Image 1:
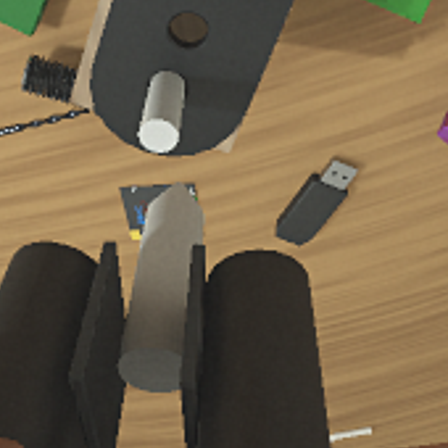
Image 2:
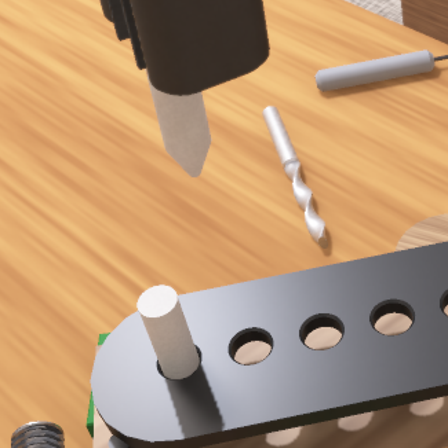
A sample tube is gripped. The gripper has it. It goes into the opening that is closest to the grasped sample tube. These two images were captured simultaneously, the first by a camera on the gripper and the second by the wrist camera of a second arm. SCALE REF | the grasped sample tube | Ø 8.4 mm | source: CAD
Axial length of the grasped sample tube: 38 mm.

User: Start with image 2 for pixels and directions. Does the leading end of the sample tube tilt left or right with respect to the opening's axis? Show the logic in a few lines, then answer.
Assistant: Leading end at [195, 173]
10 mm back along its center line: [185, 132]
If it were straight, that would be at [183, 133]
The difference has a component of 2.7 px right
At about 5.7 px/mm, that's 2.7 / 5.7 = 0.5 mm
Its back end leans asin(0.5 / 10) = 3° that way, so its leading end points left
=> left
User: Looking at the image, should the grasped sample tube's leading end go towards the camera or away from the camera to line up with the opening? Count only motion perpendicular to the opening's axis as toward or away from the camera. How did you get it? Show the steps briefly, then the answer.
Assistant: Image 2: leading end at [195, 173], opening at [250, 346]
Image 1: leading end at [179, 187], opening at [188, 32]
Let g be the gap along the axis, d the offset away from image 2's camera, and s the offset to the right in image 2
s ≈ -1.0 mm
In image 2 it looks 32.9 mm out along the axis: 0.62 g + 0.79 d = 32.9
In image 1 it looks 2.3 mm across the axis (right is positive): -1.0 d + 0.04 s = 2.3
Solving: g = 56.0 mm, d = -2.3 mm
=> away
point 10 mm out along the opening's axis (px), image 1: [185, 51]
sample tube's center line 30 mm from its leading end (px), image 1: [161, 324]
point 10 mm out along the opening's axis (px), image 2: [242, 318]
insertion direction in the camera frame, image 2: [0.12, 0.75, 0.65]
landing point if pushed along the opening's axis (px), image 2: [248, 355]
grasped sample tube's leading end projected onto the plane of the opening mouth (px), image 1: [197, 37]
